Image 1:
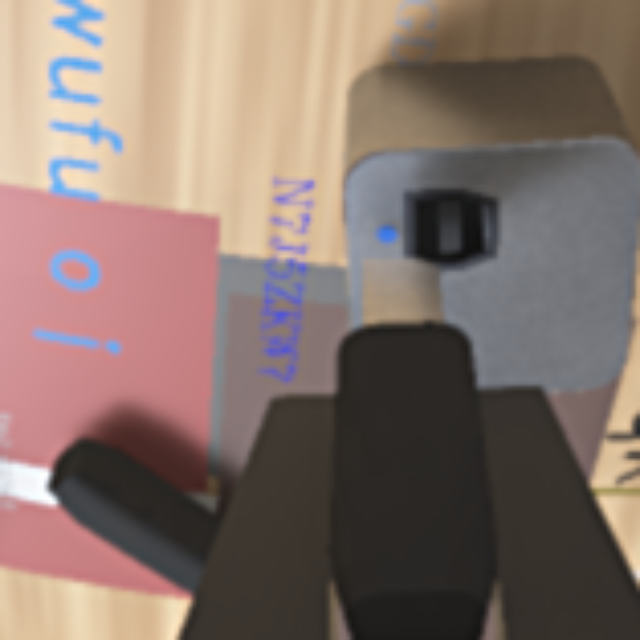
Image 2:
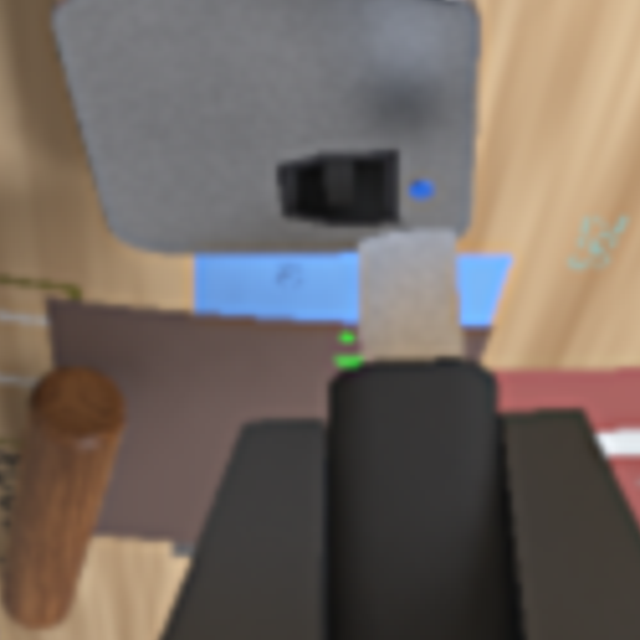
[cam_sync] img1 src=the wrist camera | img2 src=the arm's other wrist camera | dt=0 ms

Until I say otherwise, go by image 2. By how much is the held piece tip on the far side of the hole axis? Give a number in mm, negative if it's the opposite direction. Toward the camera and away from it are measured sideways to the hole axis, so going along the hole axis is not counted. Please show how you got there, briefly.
Image 2: tip at x=407, y=256, hole at x=339, y=190
Image 1: tip at x=402, y=288, hole at x=451, y=230
Let g be the gap along the axis, d the offset away from image 2's camera, and s the offset to the right in image 2
s ≈ 5.3 mm
In image 2 it looks 5.3 mm out along the axis: 0.81 g + 0.59 d - 0.02 s = 5.3
In image 1 it looks 5.3 mm out along the axis: 0.55 g - 0.83 d - 0.09 s = 5.3
Solving: g = 7.9 mm, d = -1.7 mm
Answer: -1.7
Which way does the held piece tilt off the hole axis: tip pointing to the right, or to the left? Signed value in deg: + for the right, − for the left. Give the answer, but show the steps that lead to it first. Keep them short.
Tip at x=407, y=256
20 mm back along its center line: x=416, y=488
If it were straight, that would be at x=416, y=488
The difference has a component of 0.0 px to the right
At about 14.64 px/mm, that's 0.0 / 14.64 = 0.0 mm
Its back end leans asin(0.0 / 20) = 0° that way
Answer: 0
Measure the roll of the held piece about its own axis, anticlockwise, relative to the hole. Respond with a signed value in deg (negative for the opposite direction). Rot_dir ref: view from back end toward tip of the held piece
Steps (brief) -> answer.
Across its tip, its midline runs from x=360, y=258 to x=454, y=254
Matched to the hole, that would run from x=360, y=258 to x=454, y=255
So it's rolled about 1° anticlockwise
Answer: 1
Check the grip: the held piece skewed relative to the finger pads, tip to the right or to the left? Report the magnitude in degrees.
0°
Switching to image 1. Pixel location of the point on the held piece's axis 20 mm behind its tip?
x=407, y=422
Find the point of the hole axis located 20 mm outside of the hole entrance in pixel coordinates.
x=465, y=349
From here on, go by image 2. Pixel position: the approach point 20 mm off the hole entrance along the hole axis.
x=339, y=404
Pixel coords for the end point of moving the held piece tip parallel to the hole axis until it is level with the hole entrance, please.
x=404, y=177
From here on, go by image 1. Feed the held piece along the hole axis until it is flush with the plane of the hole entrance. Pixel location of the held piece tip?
x=400, y=245
